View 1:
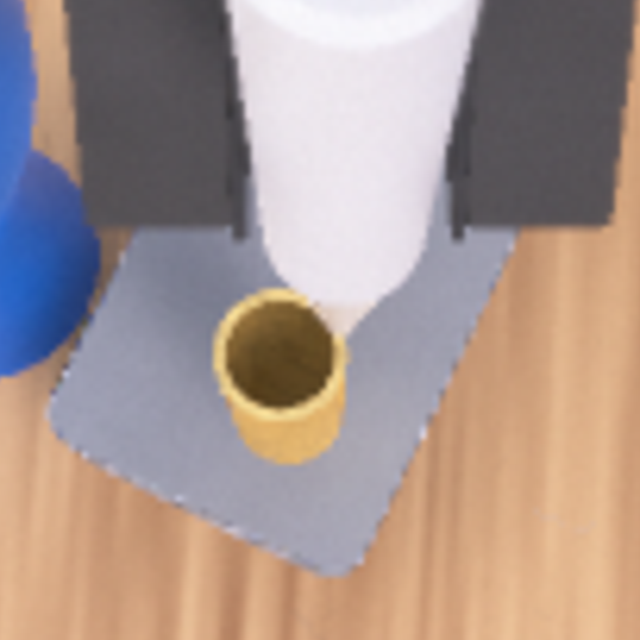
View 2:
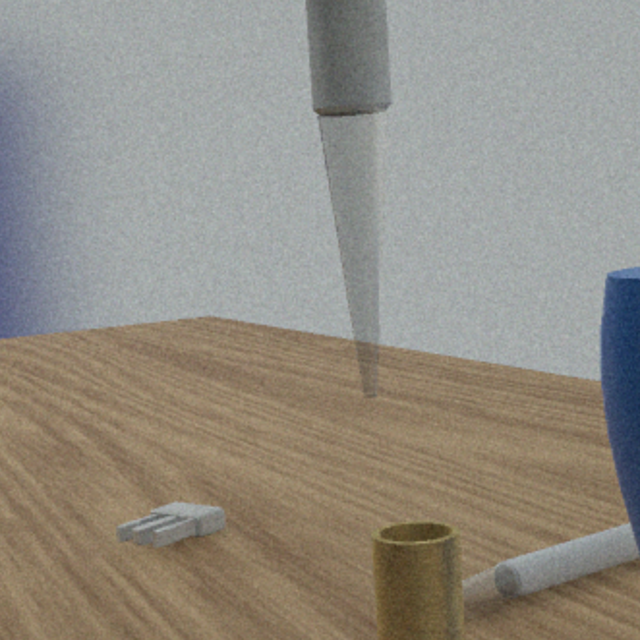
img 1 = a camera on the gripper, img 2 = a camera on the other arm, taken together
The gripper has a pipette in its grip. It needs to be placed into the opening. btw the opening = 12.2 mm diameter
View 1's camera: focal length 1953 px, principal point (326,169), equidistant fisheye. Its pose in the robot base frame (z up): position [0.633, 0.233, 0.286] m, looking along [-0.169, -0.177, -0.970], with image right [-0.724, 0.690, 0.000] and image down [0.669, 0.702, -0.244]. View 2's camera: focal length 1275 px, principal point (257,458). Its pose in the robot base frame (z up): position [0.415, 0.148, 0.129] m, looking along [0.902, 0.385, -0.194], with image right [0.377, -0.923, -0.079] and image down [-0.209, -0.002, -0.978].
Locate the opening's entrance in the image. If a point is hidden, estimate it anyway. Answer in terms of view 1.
(280,354)
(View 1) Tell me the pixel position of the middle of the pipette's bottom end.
(339,326)
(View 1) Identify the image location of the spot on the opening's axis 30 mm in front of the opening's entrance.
(272,306)
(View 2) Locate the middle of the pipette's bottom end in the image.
(370,396)
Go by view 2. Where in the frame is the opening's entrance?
(415,532)
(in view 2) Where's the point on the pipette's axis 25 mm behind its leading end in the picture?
(360,240)
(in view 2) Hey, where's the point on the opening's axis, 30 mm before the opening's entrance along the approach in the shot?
(405,353)
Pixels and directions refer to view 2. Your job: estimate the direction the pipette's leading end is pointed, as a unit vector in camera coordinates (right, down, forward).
[0.08, 0.98, 0.19]
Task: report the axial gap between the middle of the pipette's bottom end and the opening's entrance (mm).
23.8
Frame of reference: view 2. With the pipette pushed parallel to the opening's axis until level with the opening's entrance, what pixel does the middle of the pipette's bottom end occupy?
(379,538)
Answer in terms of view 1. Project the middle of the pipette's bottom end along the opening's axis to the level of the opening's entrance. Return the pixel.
(338,361)
